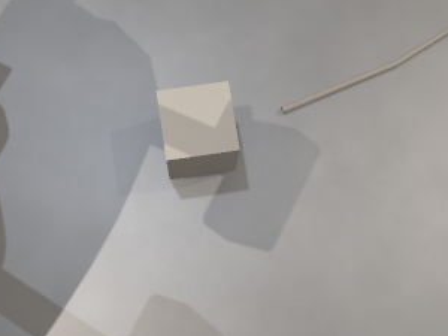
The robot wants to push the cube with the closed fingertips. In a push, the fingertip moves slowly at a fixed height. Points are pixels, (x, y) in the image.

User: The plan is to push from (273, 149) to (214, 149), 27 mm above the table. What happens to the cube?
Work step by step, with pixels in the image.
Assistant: In the image, it goes mostly left.
The center of mass is at (197, 132). Projected to the push's height, it's at (197, 125).
The push's line passes below the center of mass.
Pushing left, below the center of mass, turns it clockwise.
Answer: It slides, and turns clockwise by about 35° (seen from above).
